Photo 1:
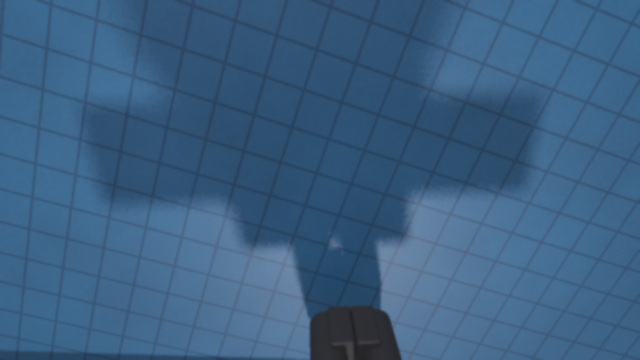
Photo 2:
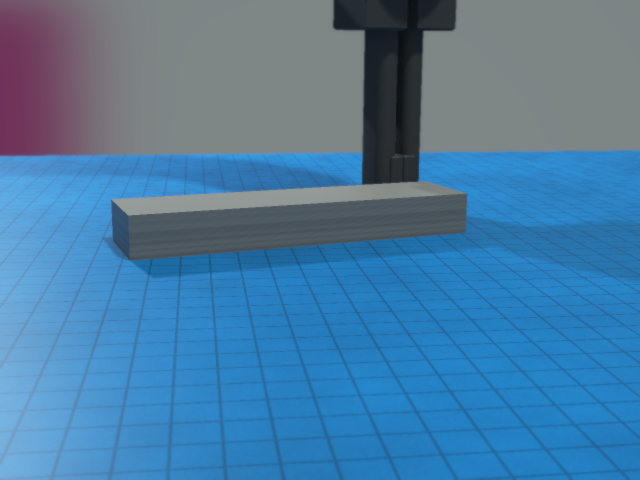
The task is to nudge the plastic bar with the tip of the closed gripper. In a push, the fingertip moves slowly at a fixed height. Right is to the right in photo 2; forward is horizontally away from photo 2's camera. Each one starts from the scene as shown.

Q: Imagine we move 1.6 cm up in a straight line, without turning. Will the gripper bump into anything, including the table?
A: No.

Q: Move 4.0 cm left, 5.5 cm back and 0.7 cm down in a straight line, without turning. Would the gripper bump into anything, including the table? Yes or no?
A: Yes

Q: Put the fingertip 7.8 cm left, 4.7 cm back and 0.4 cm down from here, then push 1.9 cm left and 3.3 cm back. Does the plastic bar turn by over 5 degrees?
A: Yes.

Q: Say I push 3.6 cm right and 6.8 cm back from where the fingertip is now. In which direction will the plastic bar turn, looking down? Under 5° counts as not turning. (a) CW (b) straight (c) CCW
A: a

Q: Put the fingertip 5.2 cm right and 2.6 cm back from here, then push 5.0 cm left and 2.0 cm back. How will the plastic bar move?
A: It slides along with almost no turn.

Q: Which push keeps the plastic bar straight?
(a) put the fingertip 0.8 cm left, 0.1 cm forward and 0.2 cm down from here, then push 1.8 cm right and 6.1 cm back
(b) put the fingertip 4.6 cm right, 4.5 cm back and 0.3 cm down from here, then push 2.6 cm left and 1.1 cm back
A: (b)

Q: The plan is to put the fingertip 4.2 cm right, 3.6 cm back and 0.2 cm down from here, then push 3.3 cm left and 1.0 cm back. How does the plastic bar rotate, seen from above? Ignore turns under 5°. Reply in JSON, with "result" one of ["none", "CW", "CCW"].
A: {"result": "none"}

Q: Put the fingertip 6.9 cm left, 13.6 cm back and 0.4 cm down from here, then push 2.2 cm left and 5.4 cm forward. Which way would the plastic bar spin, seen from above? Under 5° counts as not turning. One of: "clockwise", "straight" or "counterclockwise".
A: clockwise

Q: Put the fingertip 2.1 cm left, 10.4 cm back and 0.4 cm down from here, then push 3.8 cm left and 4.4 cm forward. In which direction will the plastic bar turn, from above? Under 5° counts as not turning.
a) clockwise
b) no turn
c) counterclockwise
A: a

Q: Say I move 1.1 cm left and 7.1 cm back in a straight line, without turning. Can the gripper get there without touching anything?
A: No.

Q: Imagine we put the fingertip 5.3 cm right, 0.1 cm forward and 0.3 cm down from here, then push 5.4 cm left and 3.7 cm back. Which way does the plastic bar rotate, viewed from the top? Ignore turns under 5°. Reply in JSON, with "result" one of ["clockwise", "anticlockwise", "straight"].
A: {"result": "straight"}

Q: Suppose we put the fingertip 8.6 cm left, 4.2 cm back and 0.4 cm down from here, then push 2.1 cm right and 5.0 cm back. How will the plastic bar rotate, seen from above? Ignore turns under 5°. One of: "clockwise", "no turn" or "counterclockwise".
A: counterclockwise

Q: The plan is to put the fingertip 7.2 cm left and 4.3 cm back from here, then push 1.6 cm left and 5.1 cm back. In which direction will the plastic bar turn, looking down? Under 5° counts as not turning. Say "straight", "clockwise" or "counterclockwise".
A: counterclockwise

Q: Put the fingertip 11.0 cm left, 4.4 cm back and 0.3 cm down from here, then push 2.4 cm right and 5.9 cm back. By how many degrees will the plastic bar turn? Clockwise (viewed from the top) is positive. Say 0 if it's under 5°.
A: -31

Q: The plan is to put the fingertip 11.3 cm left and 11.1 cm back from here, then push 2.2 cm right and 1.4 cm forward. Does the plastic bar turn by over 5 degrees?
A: No
